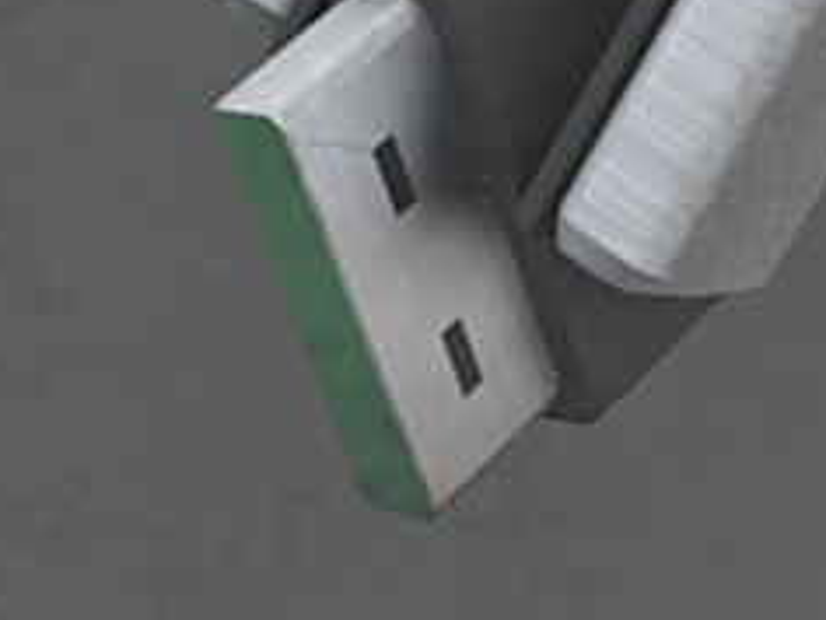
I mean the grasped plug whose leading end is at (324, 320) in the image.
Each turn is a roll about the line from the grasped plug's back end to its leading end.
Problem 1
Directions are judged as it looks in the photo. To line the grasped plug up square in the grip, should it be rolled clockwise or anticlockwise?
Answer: clockwise
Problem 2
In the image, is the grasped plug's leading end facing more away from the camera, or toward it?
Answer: toward
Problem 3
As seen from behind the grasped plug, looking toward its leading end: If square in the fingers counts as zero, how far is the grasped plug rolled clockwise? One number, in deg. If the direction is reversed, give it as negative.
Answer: 27
